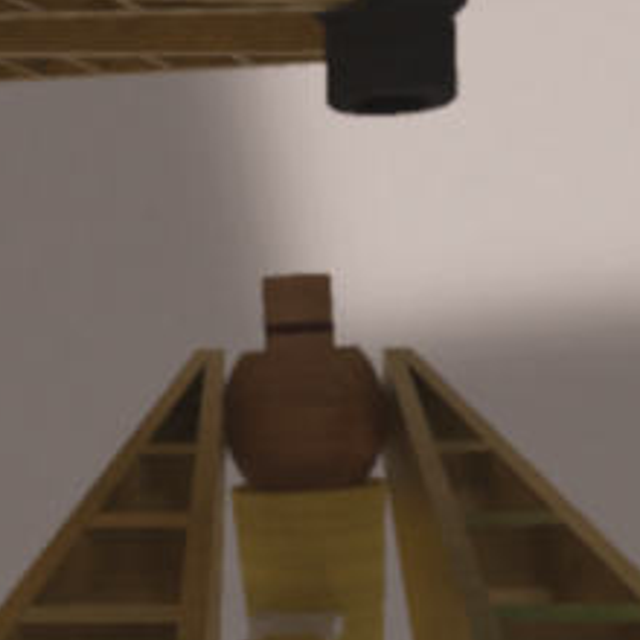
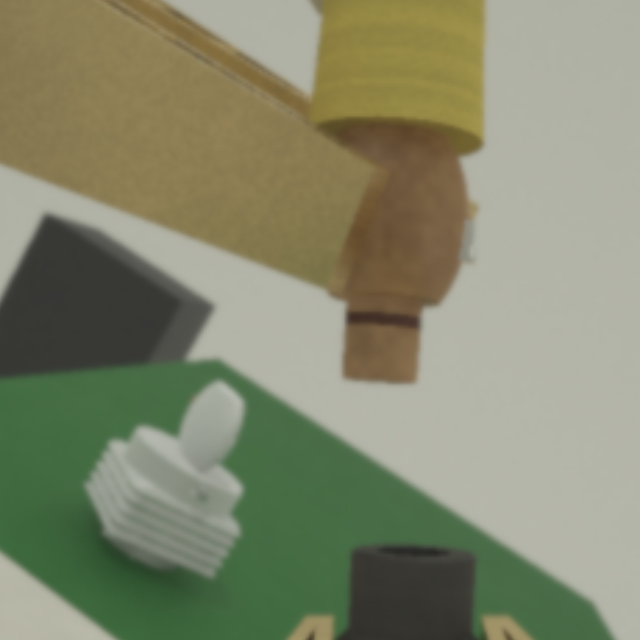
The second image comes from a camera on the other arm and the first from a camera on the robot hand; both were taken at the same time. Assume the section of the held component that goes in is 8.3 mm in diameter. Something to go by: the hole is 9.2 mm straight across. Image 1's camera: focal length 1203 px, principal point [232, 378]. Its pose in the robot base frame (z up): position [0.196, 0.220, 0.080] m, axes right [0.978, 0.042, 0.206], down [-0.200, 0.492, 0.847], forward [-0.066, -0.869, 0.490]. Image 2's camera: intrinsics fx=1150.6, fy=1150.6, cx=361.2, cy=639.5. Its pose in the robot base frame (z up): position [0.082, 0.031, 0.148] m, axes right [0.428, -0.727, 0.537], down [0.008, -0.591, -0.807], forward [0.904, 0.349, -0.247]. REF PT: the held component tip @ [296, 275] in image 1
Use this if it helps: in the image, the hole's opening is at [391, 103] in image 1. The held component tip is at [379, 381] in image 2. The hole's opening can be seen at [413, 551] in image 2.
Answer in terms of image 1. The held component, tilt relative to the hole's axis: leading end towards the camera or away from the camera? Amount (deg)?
towards, 1°
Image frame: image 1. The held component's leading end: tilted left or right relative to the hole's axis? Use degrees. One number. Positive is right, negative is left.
-1
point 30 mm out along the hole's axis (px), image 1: [399, 358]
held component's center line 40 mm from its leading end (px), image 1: [315, 610]
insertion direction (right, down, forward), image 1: [-0.03, -1.00, -0.01]
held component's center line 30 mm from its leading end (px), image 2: [398, 88]
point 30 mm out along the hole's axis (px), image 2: [426, 295]
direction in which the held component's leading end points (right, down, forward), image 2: [-0.07, 0.98, 0.18]
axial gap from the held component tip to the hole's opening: 19.7 mm
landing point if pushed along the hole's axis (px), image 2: [371, 560]
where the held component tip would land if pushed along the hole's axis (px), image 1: [290, 108]
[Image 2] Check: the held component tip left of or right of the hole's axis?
left
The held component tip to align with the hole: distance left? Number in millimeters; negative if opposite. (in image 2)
-4.8
